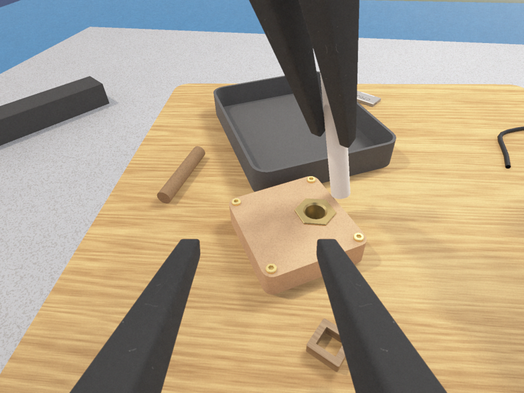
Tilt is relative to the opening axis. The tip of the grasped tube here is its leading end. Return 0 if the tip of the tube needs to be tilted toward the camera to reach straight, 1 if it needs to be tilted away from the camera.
1
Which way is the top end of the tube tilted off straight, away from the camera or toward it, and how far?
Away from the camera, 6 degrees
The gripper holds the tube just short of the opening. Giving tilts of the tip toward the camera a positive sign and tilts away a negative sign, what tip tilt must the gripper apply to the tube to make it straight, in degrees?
-6°
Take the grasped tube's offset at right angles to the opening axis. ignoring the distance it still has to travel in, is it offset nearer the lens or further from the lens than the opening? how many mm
further from the lens, 19 mm
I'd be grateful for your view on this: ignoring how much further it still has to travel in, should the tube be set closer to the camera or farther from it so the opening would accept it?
closer
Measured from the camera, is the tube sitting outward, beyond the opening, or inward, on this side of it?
Outward
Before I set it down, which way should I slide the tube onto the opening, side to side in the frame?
Left
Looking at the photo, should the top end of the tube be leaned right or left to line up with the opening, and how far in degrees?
Right, 10°
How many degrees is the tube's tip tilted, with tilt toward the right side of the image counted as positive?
10°
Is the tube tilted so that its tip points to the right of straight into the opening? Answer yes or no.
yes
